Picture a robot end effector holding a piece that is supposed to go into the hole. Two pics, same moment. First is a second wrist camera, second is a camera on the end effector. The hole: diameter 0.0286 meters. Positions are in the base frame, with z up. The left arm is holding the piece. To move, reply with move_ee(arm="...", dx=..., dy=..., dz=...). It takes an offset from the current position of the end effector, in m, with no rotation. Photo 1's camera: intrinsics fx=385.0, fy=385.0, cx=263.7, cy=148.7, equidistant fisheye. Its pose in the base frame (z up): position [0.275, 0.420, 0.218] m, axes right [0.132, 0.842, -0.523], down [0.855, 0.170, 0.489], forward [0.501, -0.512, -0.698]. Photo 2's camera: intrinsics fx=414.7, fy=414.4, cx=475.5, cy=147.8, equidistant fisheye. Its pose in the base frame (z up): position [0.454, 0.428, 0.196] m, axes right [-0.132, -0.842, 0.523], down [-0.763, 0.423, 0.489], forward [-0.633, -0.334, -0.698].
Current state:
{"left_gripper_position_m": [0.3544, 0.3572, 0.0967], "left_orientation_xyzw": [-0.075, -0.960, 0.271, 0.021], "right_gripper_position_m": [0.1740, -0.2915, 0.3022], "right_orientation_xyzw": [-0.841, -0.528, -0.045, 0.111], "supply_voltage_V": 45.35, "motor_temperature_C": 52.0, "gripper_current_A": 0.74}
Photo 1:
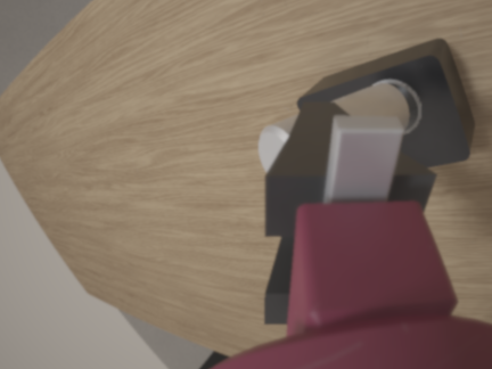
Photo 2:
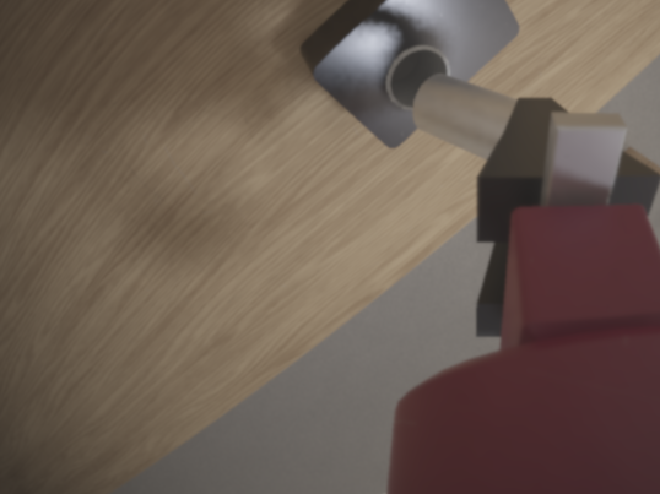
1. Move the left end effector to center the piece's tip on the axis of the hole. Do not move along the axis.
move_ee(arm="left", dx=0.0058, dy=-0.0015, dz=0.0000)
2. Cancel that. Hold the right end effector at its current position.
move_ee(arm="right", dx=0.0000, dy=0.0000, dz=0.0000)
